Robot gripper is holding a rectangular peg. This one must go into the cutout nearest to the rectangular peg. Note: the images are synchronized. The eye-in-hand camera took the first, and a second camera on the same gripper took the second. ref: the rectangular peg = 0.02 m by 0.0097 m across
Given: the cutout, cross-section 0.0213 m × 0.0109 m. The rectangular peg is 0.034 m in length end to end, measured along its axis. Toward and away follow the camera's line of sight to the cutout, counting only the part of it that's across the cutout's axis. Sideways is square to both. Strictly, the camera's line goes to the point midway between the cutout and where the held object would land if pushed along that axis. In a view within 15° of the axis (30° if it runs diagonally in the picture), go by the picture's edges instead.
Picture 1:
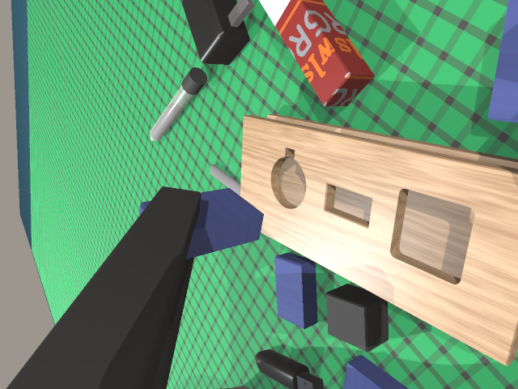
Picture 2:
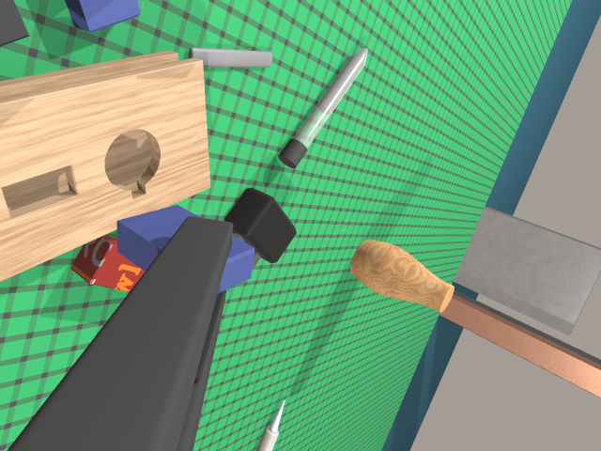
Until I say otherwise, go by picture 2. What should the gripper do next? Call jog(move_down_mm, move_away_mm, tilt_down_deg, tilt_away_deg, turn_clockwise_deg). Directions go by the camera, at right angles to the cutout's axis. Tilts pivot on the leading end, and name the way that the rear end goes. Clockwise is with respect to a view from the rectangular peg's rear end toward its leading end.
jog(8.7, -7.1, 0, 0, -10)
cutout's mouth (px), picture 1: (346, 204)
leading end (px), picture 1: (245, 212)
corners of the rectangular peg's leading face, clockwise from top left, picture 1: (232, 190), (263, 214), (260, 235), (229, 210)
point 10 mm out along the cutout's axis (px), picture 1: (328, 209)
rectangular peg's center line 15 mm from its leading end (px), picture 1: (207, 220)
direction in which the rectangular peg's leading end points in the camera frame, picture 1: [0.79, -0.14, 0.60]
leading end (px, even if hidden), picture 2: (146, 226)
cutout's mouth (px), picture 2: (42, 192)
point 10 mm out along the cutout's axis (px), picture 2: (58, 203)
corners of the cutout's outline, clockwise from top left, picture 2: (2, 188), (70, 166), (77, 195), (12, 219)
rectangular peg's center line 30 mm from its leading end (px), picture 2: (217, 270)
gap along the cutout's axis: 39.0 mm
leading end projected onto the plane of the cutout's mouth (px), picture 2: (76, 181)
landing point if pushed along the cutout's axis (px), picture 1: (325, 195)

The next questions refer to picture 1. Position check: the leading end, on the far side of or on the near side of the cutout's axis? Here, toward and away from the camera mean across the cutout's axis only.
far side

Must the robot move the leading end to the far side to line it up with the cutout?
no
